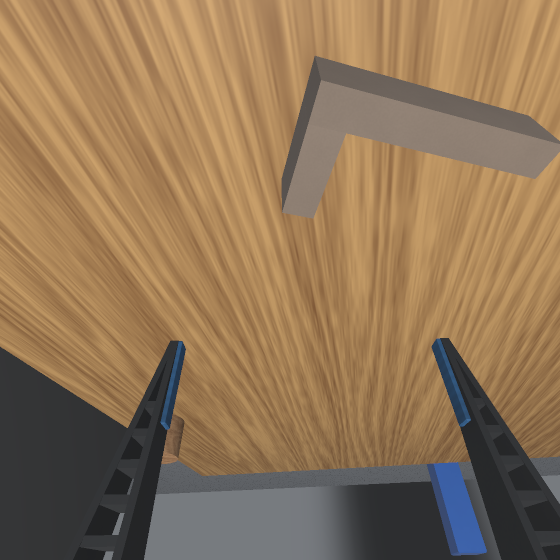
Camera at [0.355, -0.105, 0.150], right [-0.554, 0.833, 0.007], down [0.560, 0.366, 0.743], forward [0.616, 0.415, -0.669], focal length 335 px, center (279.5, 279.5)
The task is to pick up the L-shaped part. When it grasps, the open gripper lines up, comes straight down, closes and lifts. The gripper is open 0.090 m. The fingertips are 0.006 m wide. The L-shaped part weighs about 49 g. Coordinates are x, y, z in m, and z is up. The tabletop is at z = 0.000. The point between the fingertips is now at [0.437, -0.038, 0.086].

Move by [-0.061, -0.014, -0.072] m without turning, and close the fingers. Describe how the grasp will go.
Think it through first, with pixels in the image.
Open fingertips: [246, 96] and [485, 93]
Their height above the table: 0.014 m
Way in: clear.
The fingers overlap it by 0.014 m from their tips.
They meet a corner or a slope.
That's too steep for friction to hold.
Answer: It slips out as the fingers close.

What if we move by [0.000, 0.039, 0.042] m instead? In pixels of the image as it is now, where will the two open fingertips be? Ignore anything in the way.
[274, 490] and [550, 487]

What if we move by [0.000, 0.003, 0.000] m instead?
[192, 347] and [438, 344]

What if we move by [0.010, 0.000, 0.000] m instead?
[174, 355] and [412, 353]

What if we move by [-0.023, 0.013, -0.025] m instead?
[251, 271] and [485, 268]

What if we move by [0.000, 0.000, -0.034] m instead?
[199, 274] and [408, 272]

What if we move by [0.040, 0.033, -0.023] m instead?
[222, 357] and [394, 355]

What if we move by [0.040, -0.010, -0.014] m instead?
[135, 349] and [334, 347]
